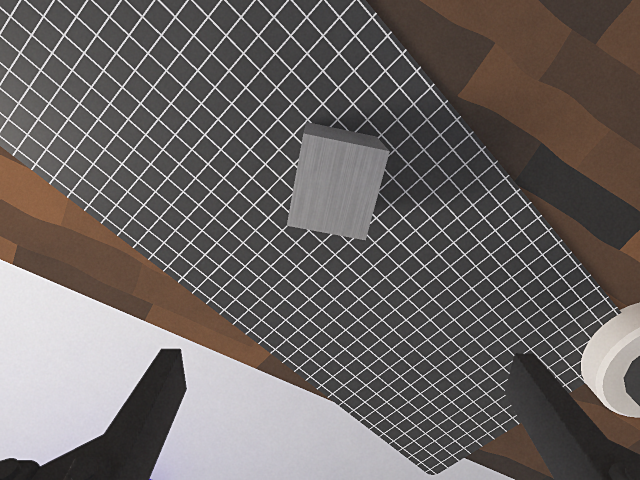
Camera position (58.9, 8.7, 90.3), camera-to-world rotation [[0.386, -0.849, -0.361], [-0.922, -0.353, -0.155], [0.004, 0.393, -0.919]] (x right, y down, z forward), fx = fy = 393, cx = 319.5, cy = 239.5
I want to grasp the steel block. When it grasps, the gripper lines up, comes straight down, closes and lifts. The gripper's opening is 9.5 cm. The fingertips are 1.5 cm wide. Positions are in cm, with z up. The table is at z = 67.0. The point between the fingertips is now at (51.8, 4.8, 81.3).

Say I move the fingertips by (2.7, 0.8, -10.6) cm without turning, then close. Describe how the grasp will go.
It's held firmly, and lifts cleanly.
